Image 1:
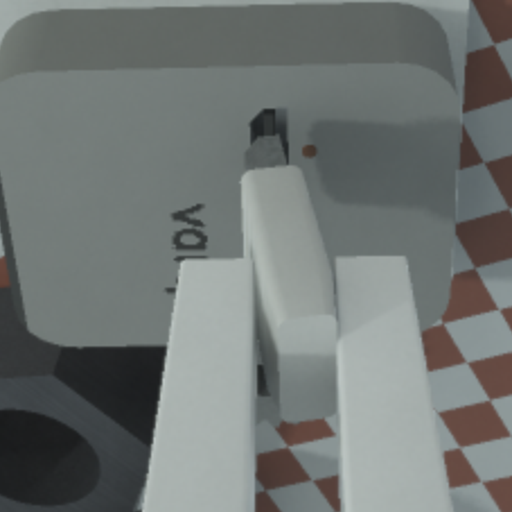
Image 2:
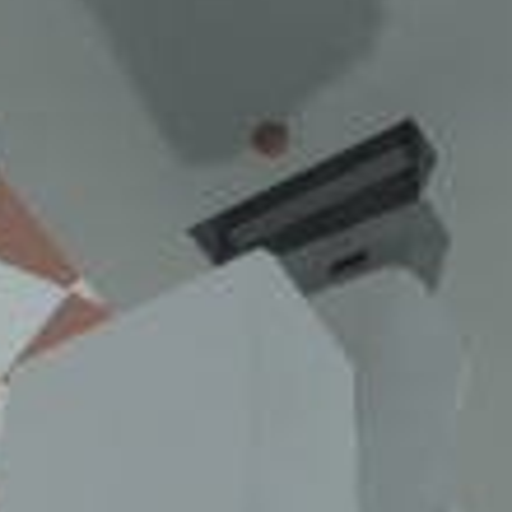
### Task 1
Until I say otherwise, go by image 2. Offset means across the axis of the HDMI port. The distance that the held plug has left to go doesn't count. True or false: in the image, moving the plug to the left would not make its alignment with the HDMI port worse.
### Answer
True
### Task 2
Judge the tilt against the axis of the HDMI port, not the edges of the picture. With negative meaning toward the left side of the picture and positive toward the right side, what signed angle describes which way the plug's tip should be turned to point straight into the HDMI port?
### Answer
-11°
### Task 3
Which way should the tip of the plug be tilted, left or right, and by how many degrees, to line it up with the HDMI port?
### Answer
Left, 11 degrees
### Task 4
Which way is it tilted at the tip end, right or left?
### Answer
right
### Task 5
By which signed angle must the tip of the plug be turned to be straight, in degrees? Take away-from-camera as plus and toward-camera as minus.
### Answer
-4°
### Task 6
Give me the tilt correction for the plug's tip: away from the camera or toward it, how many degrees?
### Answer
Toward the camera, 4°
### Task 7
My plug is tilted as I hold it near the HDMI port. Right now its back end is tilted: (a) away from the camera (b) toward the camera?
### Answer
b
